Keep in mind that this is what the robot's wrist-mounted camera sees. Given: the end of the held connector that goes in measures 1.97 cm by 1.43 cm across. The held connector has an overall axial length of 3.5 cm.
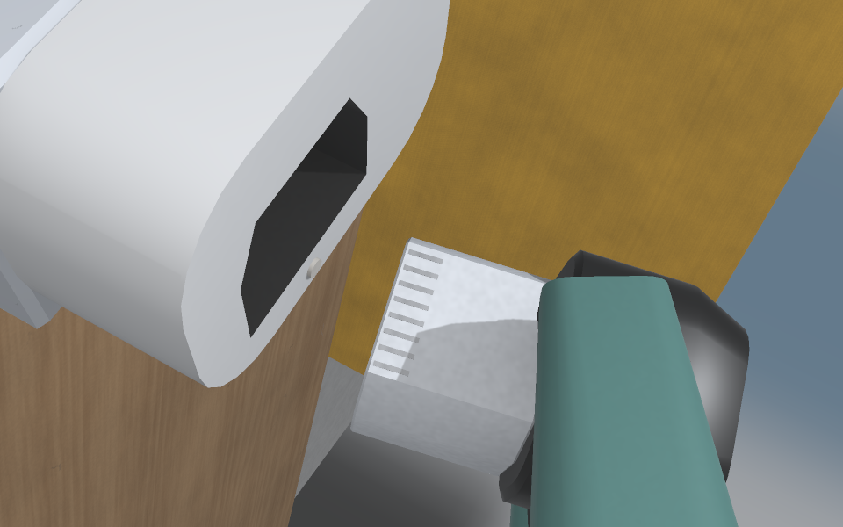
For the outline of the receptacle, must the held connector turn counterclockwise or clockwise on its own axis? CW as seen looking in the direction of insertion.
Clockwise
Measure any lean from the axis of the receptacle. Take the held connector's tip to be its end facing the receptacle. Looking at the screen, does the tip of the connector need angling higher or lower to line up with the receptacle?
Higher
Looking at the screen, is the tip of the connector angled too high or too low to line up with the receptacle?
Too low
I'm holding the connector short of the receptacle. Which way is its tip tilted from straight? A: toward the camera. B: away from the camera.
A
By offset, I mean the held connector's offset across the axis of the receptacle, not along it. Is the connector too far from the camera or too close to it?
Too far from the camera, by 18.5 mm.
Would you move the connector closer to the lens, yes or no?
Yes
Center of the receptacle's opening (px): (308, 208)
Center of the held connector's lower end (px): (381, 326)
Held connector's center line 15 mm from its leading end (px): (520, 369)
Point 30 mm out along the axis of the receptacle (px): (626, 368)
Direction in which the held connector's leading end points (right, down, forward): [-0.96, -0.30, 0.00]
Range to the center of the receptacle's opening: 8.8 cm
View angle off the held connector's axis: 89°
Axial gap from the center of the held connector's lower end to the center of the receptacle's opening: 6.7 mm
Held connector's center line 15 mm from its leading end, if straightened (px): (511, 394)
